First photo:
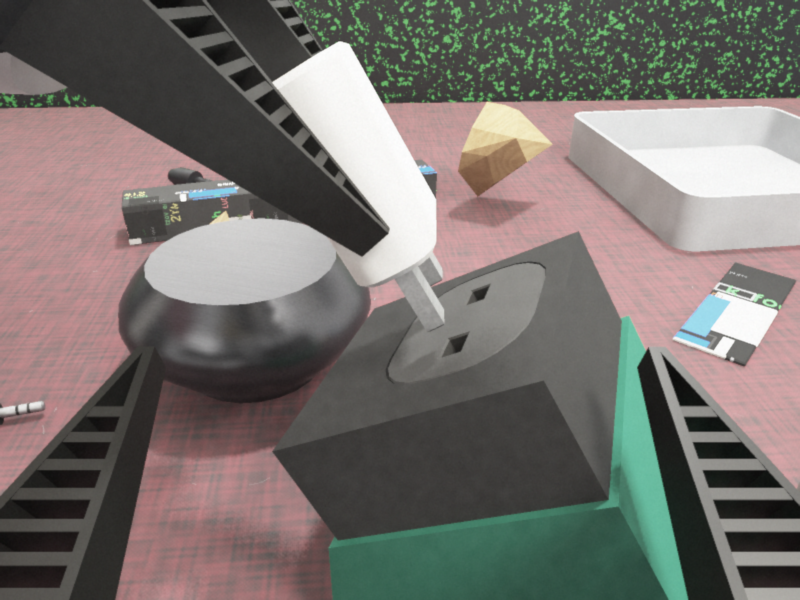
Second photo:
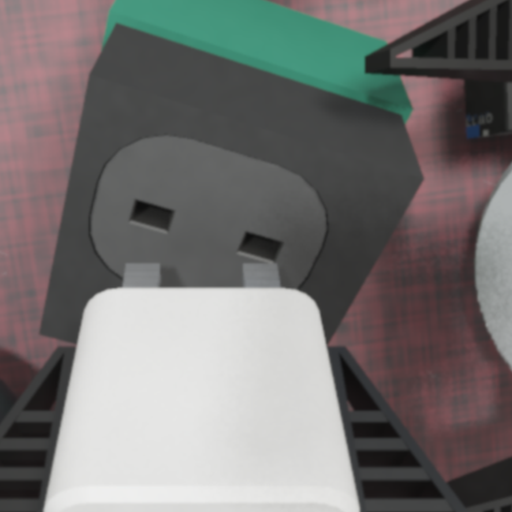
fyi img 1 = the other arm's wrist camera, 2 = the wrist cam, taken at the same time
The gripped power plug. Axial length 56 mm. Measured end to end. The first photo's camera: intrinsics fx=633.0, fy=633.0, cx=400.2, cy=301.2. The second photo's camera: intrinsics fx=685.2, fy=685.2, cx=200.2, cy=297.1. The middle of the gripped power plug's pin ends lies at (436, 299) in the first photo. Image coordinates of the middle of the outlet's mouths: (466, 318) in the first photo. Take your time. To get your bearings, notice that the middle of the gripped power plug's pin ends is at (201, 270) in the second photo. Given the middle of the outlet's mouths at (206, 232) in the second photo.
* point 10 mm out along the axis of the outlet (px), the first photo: (445, 281)
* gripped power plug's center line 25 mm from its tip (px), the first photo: (379, 204)
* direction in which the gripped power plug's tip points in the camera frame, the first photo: [0.49, 0.79, 0.37]
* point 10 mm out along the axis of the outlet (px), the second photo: (202, 263)
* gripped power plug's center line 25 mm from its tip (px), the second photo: (201, 363)
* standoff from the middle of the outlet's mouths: 7.0 mm
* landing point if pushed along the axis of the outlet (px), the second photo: (204, 248)
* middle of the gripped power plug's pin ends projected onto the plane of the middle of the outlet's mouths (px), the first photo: (451, 324)

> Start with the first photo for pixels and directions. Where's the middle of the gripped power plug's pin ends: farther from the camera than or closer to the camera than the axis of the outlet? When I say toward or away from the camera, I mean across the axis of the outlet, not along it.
farther

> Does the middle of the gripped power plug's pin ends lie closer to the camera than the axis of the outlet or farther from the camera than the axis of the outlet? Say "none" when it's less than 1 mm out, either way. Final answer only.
farther

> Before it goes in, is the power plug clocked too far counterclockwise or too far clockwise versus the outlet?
counterclockwise

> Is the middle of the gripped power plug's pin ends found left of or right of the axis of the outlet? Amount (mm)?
3.7 mm left

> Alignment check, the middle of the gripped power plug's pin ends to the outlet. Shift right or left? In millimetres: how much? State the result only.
3.7 mm right

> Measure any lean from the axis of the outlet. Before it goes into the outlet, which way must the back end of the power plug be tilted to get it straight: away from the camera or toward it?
The back end must be tilted 4° away from the camera.
